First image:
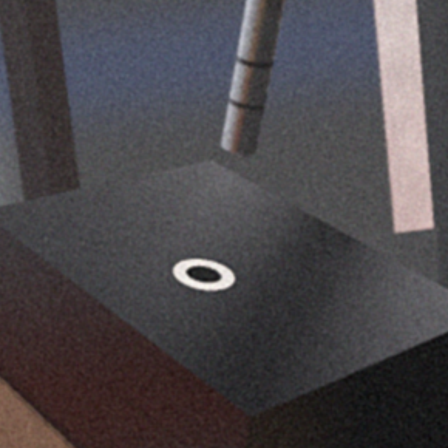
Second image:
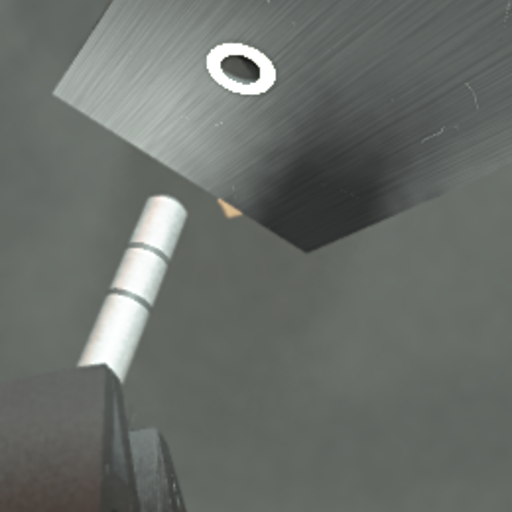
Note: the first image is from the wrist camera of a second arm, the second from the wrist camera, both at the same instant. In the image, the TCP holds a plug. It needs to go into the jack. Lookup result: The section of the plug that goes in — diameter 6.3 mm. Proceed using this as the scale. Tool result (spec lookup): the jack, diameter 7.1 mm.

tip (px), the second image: (168, 204)
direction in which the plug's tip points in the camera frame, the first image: [-0.14, 0.91, 0.39]
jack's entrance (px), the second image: (240, 69)
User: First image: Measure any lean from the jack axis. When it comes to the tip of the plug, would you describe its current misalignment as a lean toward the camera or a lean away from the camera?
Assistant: Toward
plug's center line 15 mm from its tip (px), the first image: (253, 71)
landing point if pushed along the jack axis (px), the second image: (224, 78)
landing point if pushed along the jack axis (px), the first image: (215, 285)
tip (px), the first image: (238, 152)
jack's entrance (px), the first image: (203, 274)
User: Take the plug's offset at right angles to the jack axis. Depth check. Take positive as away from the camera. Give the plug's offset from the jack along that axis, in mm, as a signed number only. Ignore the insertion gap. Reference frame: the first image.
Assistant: -3.4
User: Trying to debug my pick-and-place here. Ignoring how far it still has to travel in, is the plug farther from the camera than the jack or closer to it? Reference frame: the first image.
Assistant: Closer
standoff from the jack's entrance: 27.0 mm
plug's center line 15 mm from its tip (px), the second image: (133, 290)
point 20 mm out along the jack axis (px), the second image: (201, 161)
